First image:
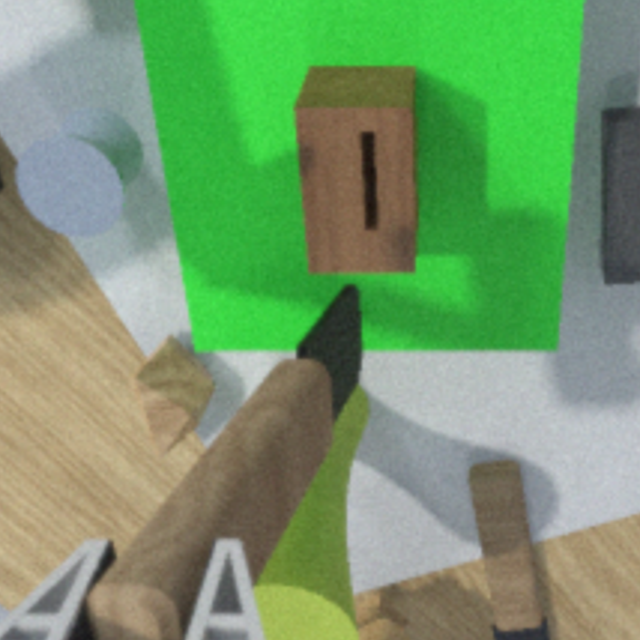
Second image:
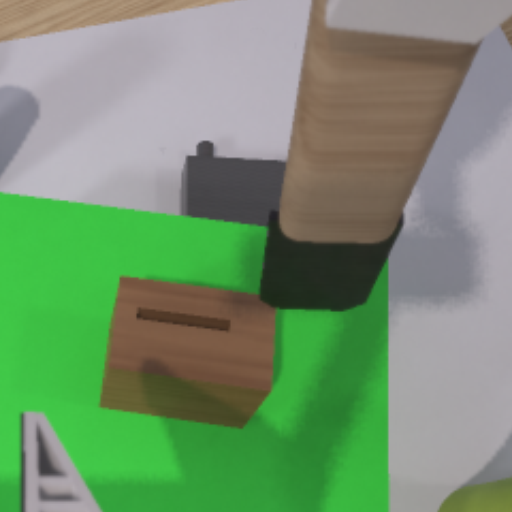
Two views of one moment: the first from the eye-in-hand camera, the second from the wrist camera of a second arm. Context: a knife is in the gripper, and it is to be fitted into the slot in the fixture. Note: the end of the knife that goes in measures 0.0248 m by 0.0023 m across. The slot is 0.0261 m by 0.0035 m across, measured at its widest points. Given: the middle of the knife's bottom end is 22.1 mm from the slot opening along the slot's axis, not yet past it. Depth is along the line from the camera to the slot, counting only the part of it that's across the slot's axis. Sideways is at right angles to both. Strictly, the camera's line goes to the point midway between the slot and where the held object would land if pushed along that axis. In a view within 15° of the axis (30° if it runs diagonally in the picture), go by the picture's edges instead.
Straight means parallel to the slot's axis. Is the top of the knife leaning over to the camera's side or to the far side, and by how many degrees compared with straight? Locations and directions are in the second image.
To the camera's side, 11 degrees.

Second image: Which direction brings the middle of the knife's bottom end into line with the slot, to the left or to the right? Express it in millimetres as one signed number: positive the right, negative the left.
-27.1

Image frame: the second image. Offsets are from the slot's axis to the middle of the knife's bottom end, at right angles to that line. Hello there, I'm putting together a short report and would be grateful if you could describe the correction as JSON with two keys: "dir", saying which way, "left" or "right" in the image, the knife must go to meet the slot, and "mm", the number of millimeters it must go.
{"dir": "left", "mm": 27.1}

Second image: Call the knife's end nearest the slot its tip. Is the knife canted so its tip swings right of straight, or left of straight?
Right

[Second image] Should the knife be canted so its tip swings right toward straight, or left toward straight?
Left

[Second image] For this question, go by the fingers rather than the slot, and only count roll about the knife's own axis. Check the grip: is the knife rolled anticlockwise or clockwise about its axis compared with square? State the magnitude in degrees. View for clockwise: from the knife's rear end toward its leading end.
anticlockwise, 1 deg
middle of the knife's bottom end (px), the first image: [359, 323]
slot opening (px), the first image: [369, 182]
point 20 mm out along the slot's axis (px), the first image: [364, 214]
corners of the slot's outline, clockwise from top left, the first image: [360, 131], [374, 131], [378, 230], [365, 230]
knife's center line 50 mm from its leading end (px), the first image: [310, 396]
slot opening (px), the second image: [183, 319]
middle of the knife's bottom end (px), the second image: [308, 307]
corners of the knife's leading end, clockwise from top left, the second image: [274, 304], [342, 307], [342, 311], [274, 308]
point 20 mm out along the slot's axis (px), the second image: [196, 287]
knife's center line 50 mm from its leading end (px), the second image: [332, 225]
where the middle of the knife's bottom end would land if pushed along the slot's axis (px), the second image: [284, 341]
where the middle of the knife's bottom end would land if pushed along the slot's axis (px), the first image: [365, 283]
